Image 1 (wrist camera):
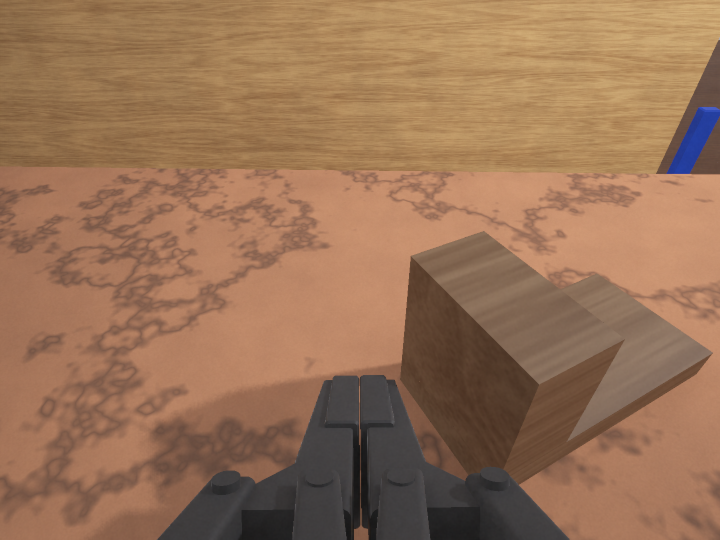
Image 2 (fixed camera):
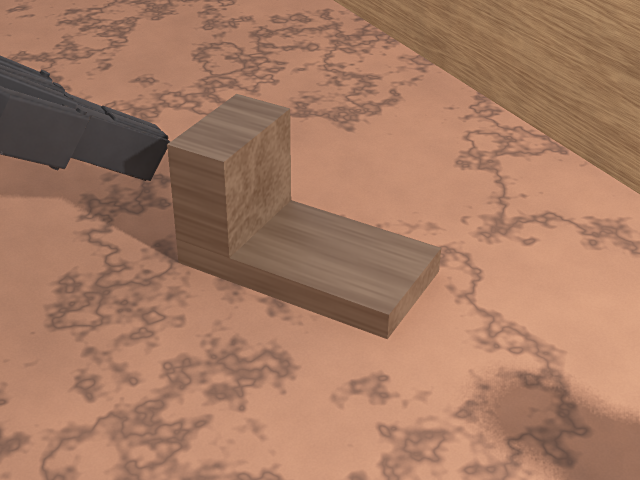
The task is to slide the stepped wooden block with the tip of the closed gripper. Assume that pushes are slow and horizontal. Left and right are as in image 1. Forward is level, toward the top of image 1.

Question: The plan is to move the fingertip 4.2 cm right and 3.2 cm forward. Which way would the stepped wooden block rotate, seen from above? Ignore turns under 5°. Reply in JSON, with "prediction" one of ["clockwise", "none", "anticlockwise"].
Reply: {"prediction": "clockwise"}
